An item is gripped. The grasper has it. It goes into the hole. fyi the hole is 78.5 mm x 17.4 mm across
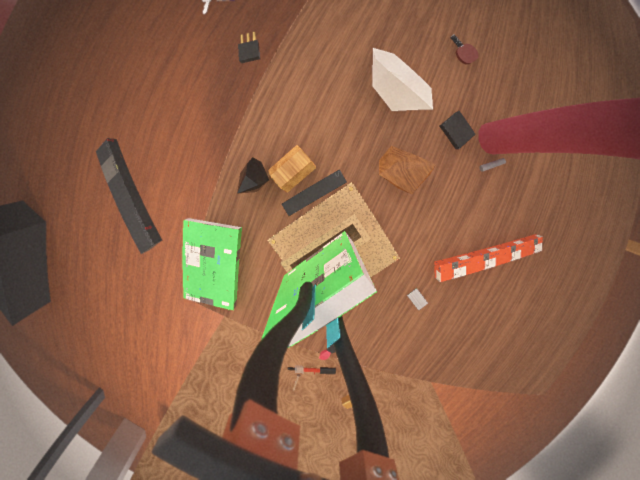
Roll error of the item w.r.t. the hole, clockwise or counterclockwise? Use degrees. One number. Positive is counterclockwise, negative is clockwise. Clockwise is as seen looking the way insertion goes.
3
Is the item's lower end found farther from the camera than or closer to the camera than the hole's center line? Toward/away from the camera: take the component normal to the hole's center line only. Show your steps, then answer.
Leading end at (318, 259), hole at (325, 251)
Gap along the axis ≈ 11.0 mm
Pushed straight in, it lands at (318, 256)
Its miss has a component of 4.5 px farther from the camera
Scale that way ≈ 0.93 px/mm
Offset = 4.5 / 0.93 = 4.8 mm
So: Farther
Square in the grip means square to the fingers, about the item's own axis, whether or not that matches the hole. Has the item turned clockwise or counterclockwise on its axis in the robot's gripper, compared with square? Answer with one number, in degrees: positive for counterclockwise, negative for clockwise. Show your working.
Across its leading end, its midline runs from (288, 280) to (348, 237)
Square in the fingers, that would run from (294, 285) to (343, 231)
So it's rolled about 12° clockwise
So: -12
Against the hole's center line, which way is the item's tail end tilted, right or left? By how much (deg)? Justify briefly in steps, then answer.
Leading end at (318, 259)
50 mm back along its center line: (317, 279)
If it were straight, that would be at (317, 279)
The difference has a component of 0.2 px left
At about 1.25 px/mm, that's 0.2 / 1.25 = 0.2 mm
Its tail end leans asin(0.2 / 50) = 0° that way
So: 0 degrees
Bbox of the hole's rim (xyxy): [289, 223, 361, 277]
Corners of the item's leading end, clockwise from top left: (284, 275), (344, 231), (352, 242), (293, 285)
